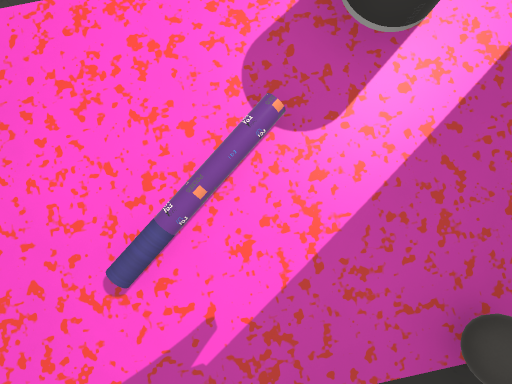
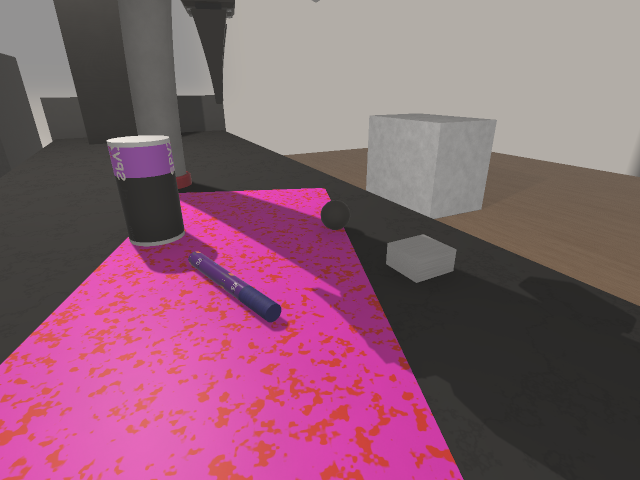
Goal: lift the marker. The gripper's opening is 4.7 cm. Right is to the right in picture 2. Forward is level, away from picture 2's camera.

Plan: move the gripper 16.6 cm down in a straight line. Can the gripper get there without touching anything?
No.
